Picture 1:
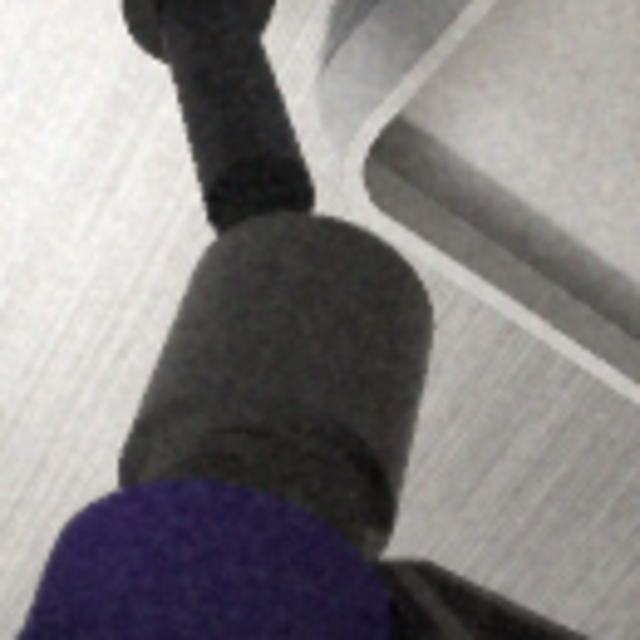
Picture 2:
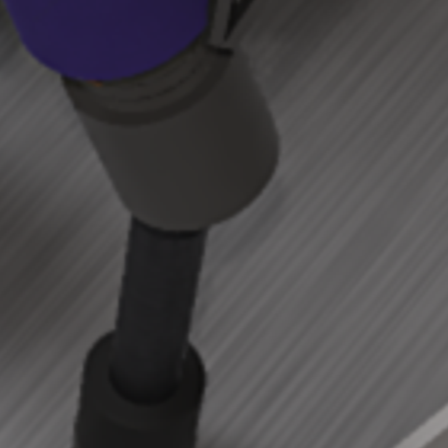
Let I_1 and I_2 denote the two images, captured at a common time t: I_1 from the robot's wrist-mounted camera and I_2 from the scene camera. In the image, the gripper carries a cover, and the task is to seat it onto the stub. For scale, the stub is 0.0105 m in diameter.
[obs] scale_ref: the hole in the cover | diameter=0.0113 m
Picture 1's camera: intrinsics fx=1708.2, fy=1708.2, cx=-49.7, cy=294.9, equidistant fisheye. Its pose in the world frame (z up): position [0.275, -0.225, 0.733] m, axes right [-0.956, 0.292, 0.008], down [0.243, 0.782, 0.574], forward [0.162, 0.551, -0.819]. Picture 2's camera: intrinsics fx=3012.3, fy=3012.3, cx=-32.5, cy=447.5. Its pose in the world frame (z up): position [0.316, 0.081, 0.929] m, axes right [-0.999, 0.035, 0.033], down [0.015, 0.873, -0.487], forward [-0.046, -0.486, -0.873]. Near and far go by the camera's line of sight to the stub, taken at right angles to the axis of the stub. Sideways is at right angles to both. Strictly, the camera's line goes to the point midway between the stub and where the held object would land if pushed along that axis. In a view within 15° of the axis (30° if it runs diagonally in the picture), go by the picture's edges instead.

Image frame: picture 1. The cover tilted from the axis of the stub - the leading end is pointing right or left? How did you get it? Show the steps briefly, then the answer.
Leading end at (310, 315)
30 mm back along its center line: (235, 561)
If it were straight, that would be at (380, 556)
The difference has a component of 141.5 px left
At about 13.65 px/mm, that's 141.5 / 13.65 = 10.4 mm
Its rear end leans asin(10.4 / 30) = 20° that way, so its leading end points right
Answer: right

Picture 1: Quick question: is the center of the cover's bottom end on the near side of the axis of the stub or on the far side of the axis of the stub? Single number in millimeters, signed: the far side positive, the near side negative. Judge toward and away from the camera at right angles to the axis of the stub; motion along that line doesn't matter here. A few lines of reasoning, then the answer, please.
Picture 1: leading end at (310, 315), stub at (260, 202)
Picture 2: leading end at (196, 159), stub at (172, 207)
Let g be the gap along the axis, d the offset away from picture 1's camera, and s the offset to the right in picture 1
s ≈ 1.3 mm
In picture 1 it looks 10.5 mm out along the axis: 0.55 g + 0.83 d - 0.01 s = 10.5
In picture 2 it looks 6.4 mm out along the axis: 0.56 g - 0.8 d + 0.21 s = 6.4
Solving: g = 14.9 mm, d = 2.8 mm
Answer: 2.8

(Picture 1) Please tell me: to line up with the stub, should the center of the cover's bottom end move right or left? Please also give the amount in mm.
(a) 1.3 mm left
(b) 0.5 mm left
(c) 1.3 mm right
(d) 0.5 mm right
a
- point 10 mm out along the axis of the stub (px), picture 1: (278, 262)
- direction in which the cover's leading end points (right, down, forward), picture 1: [0.34, -0.59, 0.73]
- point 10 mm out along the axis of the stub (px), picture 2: (179, 164)
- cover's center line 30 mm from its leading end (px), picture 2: (131, 17)
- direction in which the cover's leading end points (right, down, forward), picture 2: [0.32, 0.48, 0.81]
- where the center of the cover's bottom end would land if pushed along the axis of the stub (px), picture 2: (185, 224)
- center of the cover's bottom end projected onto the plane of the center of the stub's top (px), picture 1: (281, 222)

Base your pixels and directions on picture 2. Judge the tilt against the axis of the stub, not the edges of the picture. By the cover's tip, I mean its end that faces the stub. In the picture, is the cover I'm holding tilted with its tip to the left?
No

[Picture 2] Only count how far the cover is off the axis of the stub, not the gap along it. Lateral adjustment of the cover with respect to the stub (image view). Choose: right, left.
Left

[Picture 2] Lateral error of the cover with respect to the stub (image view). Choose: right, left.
Right
